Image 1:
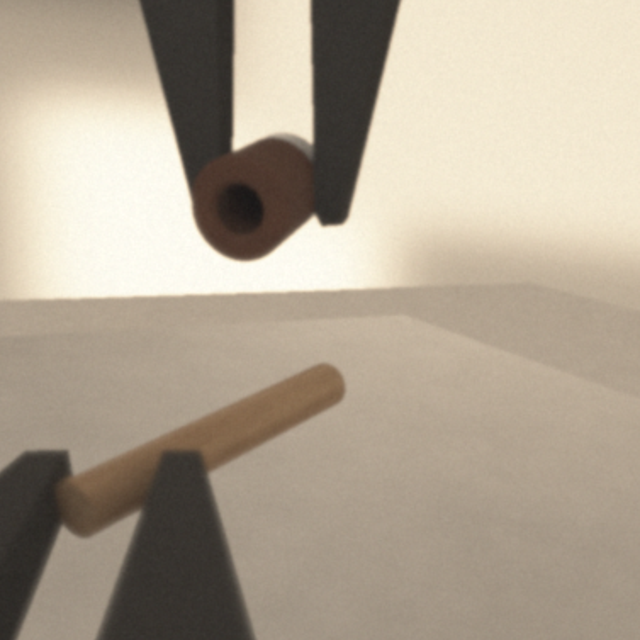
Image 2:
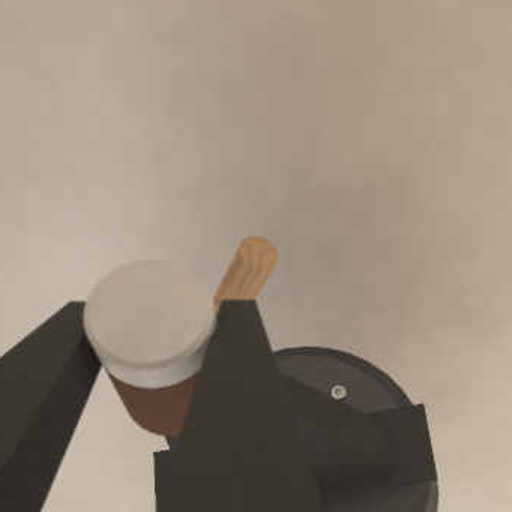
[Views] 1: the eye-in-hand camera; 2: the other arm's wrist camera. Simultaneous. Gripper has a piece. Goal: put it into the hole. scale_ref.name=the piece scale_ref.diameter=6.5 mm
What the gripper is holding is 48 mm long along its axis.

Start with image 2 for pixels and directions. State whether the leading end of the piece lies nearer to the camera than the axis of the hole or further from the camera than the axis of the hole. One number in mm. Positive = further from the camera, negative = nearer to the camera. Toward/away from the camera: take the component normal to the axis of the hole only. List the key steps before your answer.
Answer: Image 2: tip at (259, 252), hole at (175, 388)
Image 1: tip at (326, 384), hole at (238, 210)
Let g be the gap along the axis, d the offset away from image 2's camera, and s the offset to the right in image 2
s ≈ 15.3 mm
In image 2 it looks -16.4 mm out along the axis: 0.39 g - 0.91 d + 0.16 s = -16.4
In image 1 it looks 2.2 mm out along the axis: 0.38 g + 0.56 d - 0.74 s = 2.2
Solving: g = 3.1 mm, d = 22.0 mm
=> 22.0
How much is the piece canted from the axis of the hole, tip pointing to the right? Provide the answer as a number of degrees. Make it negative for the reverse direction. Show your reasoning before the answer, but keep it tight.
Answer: Tip at (259, 252)
10 mm back along its center line: (240, 286)
If it were straight, that would be at (260, 284)
The difference has a component of 20.2 px to the left
At about 5.92 px/mm, that's 20.2 / 5.92 = 3.4 mm
Its rear end leans asin(3.4 / 10) = 20° that way, so its tip points to the right
=> 20
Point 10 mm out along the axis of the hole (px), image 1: (213, 227)
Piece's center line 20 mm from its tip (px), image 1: (242, 426)
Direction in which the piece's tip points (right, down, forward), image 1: [0.53, -0.39, 0.75]
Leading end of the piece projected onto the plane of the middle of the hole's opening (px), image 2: (258, 242)
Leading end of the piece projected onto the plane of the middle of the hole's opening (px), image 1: (331, 377)
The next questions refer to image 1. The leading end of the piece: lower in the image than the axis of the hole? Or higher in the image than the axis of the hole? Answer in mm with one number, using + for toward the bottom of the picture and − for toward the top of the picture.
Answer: 23.5
